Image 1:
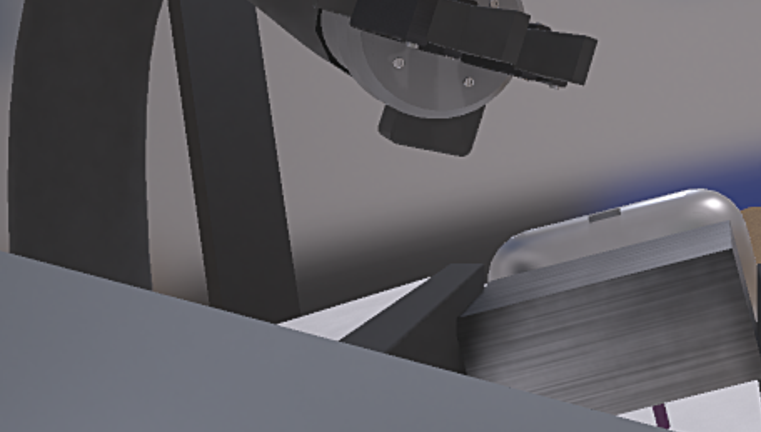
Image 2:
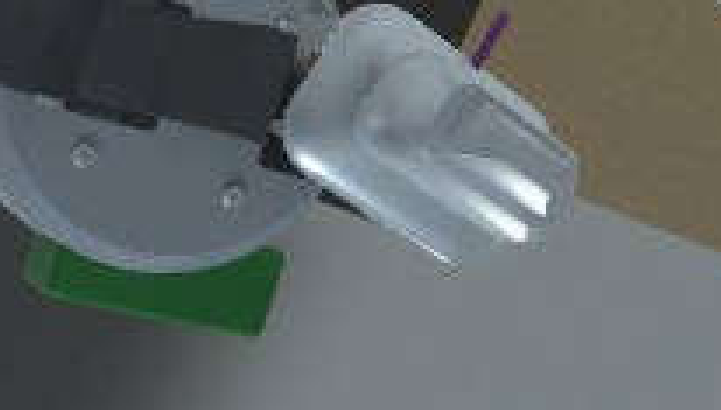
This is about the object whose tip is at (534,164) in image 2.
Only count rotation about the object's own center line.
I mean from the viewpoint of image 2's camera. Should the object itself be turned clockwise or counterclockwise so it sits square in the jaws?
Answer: Counterclockwise
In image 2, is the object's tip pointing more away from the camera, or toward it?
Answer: Toward
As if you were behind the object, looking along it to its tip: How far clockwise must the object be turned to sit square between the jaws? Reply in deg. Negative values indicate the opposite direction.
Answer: 14.5
